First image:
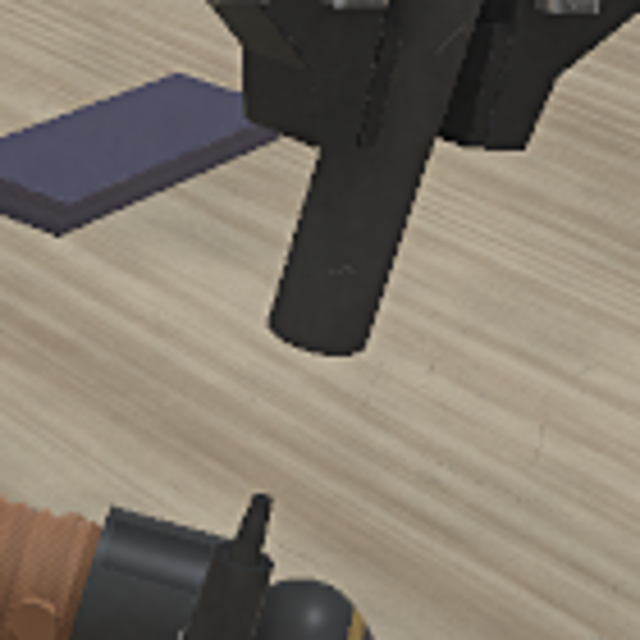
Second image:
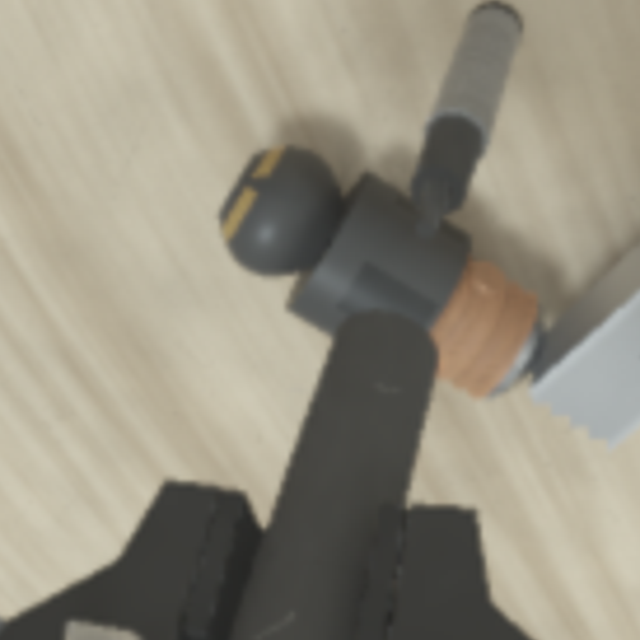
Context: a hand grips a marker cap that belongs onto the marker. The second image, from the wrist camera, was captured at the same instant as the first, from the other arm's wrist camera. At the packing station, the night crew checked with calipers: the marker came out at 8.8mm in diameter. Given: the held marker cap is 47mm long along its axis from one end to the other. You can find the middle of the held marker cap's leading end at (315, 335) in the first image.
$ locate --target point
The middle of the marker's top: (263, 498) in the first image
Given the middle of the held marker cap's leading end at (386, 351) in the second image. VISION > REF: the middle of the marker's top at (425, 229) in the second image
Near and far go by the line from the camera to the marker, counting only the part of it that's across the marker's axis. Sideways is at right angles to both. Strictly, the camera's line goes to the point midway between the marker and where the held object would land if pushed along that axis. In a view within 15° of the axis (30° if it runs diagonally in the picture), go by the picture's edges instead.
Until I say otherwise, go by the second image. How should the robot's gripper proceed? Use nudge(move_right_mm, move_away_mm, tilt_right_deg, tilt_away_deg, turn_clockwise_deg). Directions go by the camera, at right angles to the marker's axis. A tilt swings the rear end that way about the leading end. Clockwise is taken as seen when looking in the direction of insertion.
nudge(0.0, 0.0, 0, 0, 0)
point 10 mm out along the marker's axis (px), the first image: (284, 432)
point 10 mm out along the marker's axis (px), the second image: (410, 275)
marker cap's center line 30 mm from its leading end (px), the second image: (324, 565)
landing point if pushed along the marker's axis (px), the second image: (425, 229)
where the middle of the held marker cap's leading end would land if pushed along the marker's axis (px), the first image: (263, 498)
